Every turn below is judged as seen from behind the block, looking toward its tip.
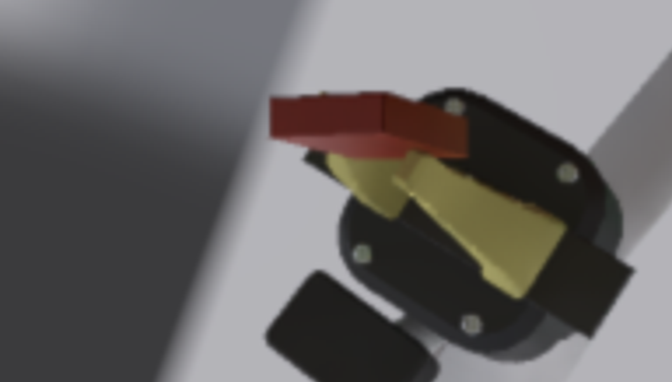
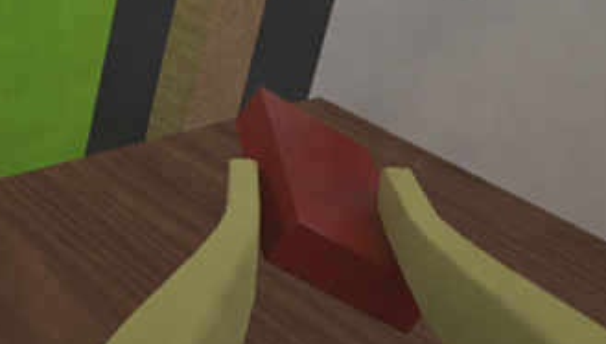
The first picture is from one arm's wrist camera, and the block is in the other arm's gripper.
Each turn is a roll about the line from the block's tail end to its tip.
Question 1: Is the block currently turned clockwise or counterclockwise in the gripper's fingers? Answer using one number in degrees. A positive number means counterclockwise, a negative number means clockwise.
-31

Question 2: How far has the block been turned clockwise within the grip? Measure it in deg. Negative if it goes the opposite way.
+31
